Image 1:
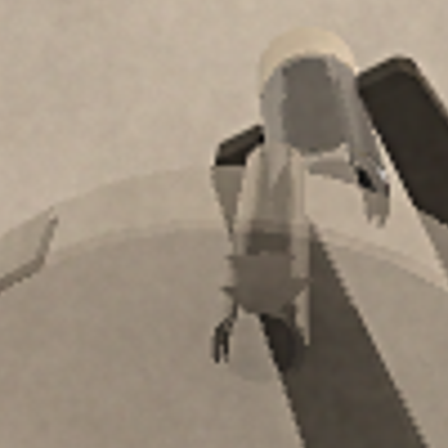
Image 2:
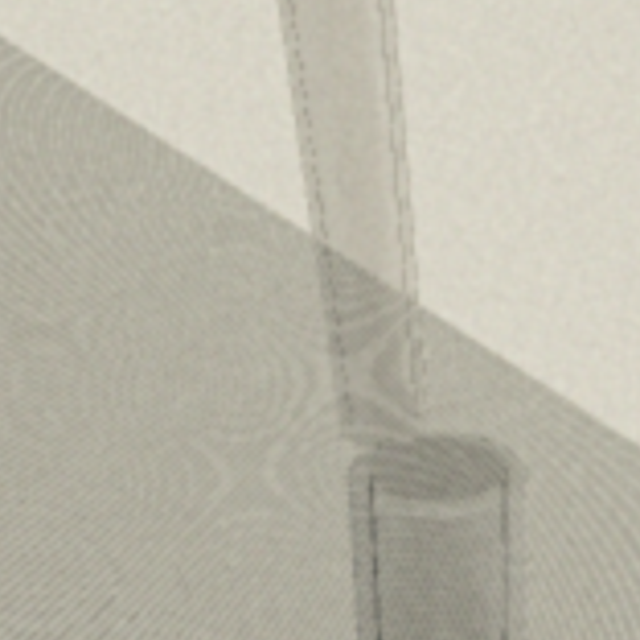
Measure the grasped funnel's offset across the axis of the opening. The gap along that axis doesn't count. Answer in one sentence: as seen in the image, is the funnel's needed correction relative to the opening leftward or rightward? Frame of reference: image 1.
Its needed correction is rightward.
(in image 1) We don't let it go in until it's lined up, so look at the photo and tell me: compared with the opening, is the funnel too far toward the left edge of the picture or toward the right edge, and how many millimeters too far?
Toward the left edge, 5 mm
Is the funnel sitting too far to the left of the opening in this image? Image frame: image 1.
Yes
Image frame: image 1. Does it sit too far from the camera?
No.
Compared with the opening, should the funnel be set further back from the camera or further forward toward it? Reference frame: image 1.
Further back
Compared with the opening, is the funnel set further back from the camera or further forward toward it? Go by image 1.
Further forward
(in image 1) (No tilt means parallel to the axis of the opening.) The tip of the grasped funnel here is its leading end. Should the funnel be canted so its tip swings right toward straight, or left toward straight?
Left
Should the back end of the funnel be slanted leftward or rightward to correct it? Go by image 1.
It should be slanted rightward.
